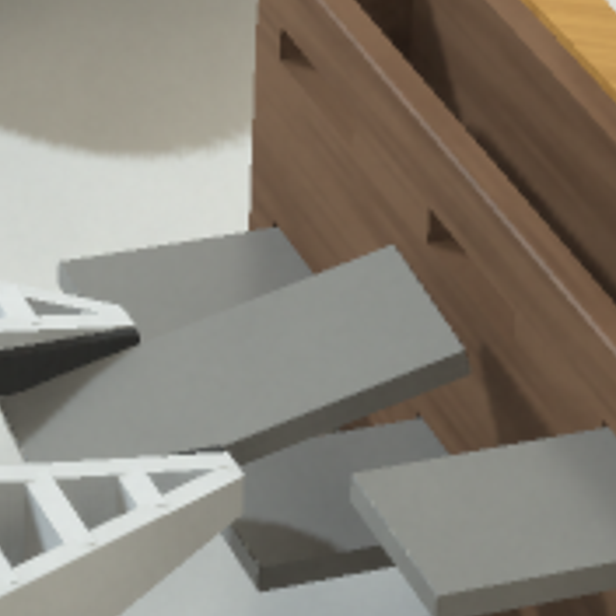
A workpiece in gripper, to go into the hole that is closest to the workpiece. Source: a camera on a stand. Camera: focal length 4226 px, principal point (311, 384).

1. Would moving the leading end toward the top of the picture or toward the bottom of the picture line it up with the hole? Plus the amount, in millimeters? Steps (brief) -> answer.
Leading end at (432, 307), hole at (470, 277)
Gap along the axis ≈ 7.6 mm
Pushed straight in, it lands at (493, 297)
Its miss has a component of 23.4 px toward the bottom of the picture
Scale that way ≈ 8.65 px/mm
Offset = 23.4 / 8.65 = 2.7 mm
=> up, 2.7 mm

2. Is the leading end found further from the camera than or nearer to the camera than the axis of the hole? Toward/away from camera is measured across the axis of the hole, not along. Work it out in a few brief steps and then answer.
Leading end at (432, 307), hole at (470, 277)
Gap along the axis ≈ 7.6 mm
Pushed straight in, it lands at (493, 297)
Its miss has a component of 19.8 px nearer to the camera
Scale that way ≈ 3.2 px/mm
Offset = 19.8 / 3.2 = 6.2 mm
=> nearer

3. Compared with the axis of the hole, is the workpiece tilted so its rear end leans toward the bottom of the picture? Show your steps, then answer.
Leading end at (432, 307)
30 mm back along its center line: (190, 403)
If it were straight, that would be at (186, 349)
The difference has a component of 55.1 px toward the bottom of the picture
At about 8.87 px/mm, that's 55.1 / 8.87 = 6.2 mm
Its rear end leans asin(6.2 / 30) = 12° that way, so its leading end points toward the top of the picture
=> yes

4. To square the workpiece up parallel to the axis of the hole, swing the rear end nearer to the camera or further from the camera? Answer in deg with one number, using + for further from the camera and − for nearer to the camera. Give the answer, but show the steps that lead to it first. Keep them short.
If it were straight, the workpiece would be seen about 69° from end-on
It's seen about 81° from end-on
Its rear end leans 81 - 69 = 12° further from the camera, so its leading end points nearer to the camera
=> -12

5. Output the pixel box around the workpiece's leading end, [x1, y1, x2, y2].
[394, 243, 472, 373]

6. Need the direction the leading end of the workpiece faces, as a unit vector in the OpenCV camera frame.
[0.92, -0.37, 0.13]

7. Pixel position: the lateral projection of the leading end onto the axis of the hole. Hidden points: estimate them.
(410, 287)

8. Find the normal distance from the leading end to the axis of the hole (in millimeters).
6.7 mm
